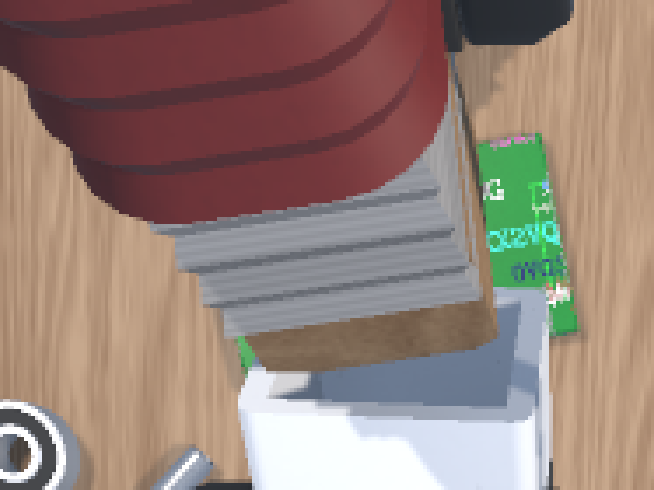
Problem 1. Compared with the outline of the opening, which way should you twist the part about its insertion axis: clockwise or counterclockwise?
Twist it clockwise.

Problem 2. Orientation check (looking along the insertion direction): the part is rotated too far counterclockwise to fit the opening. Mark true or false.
True

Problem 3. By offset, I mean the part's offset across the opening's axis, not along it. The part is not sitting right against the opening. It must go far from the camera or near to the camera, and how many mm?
Far from the camera, by 2 mm.

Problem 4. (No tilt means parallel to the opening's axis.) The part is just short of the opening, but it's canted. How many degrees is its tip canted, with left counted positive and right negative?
-12°

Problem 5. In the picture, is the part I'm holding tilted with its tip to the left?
No

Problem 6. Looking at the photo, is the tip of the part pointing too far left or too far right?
It's pointing too far right.

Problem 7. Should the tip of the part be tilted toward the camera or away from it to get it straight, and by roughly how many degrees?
Toward the camera, 31°

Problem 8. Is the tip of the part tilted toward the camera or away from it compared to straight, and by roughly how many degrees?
Away from the camera, 31°
